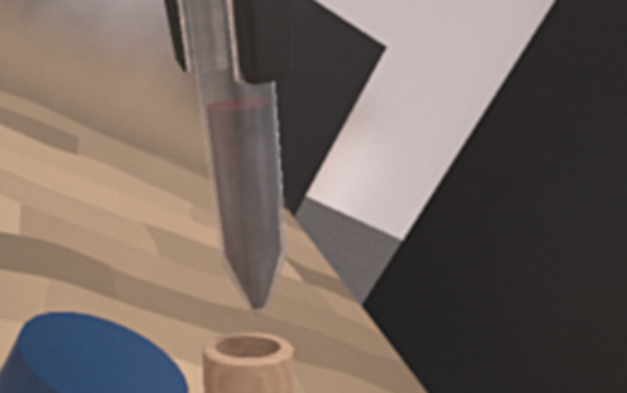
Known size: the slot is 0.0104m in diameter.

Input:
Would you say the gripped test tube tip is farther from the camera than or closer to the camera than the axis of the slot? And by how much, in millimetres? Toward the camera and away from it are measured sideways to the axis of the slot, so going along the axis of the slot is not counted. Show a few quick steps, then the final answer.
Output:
Tip at (259,310), slot at (248,346)
Gap along the axis ≈ 6.4 mm
Pushed straight in, it lands at (258,350)
Its miss has a component of 4.0 px closer to the camera
Scale that way ≈ 2.19 px/mm
Offset = 4.0 / 2.19 = 1.8 mm
Final answer: Closer, 1.8 mm

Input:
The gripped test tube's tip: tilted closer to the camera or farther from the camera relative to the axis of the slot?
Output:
Farther

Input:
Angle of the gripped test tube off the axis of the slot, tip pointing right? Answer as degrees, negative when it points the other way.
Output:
5

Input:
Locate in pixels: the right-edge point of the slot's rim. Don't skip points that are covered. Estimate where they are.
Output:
(280,346)

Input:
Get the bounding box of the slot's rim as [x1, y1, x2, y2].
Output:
[215, 335, 280, 358]

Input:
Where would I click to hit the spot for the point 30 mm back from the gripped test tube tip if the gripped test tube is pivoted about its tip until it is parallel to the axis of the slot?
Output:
(259,94)

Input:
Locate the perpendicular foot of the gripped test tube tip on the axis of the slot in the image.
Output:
(247,307)
